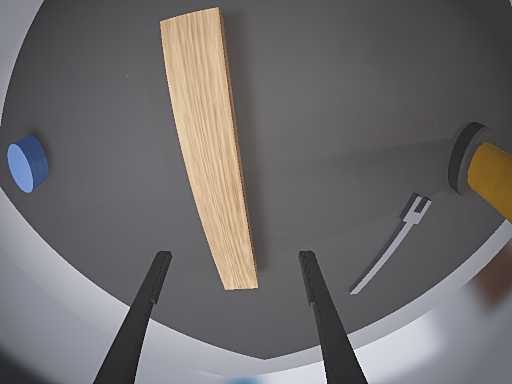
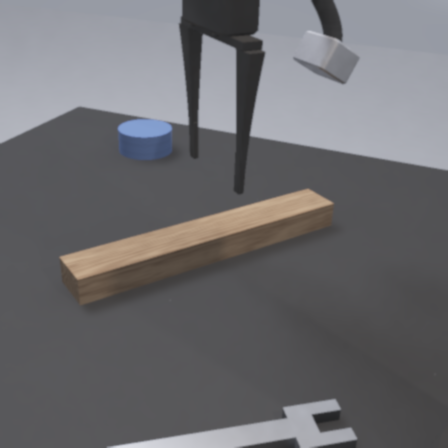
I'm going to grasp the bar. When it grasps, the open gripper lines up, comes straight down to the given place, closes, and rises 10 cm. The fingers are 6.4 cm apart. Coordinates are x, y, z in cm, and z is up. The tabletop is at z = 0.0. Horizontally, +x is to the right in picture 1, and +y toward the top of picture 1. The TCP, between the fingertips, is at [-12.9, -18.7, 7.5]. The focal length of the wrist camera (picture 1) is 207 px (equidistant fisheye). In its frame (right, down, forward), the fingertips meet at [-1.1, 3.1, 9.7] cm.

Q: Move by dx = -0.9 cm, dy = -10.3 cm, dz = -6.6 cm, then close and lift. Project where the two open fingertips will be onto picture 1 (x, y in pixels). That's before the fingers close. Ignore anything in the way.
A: [205, 273] and [265, 273]

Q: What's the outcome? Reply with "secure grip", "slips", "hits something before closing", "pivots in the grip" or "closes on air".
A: secure grip
